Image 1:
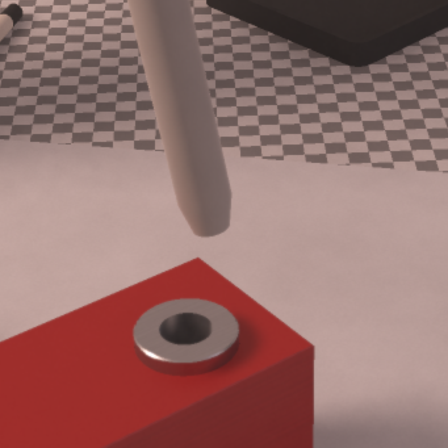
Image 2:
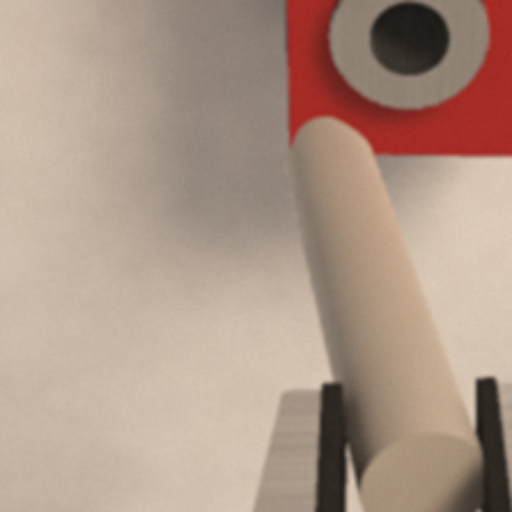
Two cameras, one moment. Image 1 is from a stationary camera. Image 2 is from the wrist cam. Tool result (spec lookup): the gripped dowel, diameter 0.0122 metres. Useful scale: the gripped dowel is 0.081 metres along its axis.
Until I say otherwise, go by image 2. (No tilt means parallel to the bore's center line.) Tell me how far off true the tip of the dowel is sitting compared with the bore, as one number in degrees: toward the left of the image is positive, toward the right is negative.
8°

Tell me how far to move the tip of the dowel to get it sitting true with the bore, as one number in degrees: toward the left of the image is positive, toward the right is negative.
-8°

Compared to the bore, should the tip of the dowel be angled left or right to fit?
Right.

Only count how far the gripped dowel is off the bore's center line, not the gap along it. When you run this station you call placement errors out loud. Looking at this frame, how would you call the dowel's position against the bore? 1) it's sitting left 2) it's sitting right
1

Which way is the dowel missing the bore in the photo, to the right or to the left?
It's missing it to the left.

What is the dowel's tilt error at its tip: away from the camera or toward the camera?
The tip is off by 6° away from the camera.

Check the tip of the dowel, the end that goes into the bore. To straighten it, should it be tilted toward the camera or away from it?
Toward the camera

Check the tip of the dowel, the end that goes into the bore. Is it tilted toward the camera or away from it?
Away from it
